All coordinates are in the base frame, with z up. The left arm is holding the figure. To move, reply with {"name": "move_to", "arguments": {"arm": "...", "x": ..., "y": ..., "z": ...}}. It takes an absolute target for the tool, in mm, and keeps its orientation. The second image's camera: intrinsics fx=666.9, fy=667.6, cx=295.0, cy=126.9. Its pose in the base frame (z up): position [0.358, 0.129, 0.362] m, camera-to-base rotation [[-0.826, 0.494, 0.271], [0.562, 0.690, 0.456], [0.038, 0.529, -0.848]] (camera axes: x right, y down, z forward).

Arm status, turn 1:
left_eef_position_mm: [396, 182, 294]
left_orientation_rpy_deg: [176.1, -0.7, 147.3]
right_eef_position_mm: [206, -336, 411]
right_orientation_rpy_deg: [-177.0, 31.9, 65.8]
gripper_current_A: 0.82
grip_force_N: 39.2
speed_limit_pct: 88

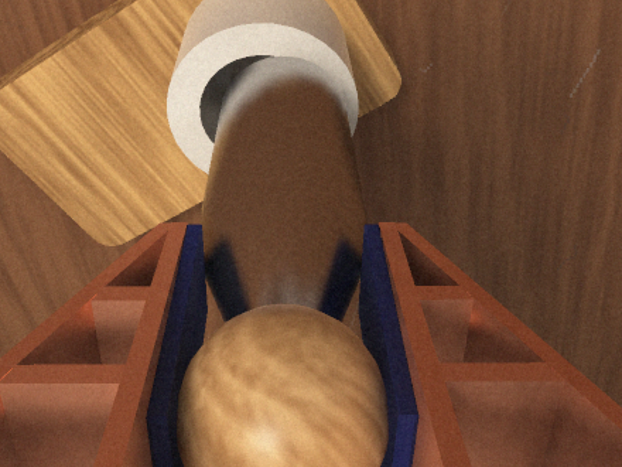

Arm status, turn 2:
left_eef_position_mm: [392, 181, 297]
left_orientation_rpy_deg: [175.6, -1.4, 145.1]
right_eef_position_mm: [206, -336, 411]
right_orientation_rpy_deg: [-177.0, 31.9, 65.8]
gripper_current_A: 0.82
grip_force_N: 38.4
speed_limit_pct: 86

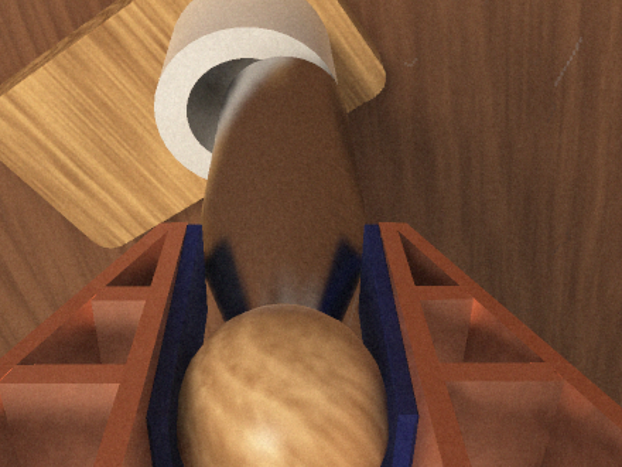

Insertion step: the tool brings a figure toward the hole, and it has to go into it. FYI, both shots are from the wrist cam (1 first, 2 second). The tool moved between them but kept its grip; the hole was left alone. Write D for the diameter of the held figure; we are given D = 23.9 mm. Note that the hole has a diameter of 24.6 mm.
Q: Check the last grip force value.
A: 38.4 N
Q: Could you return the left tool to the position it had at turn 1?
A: {"name": "move_to", "arguments": {"arm": "left", "x": 396, "y": 182, "z": 294}}
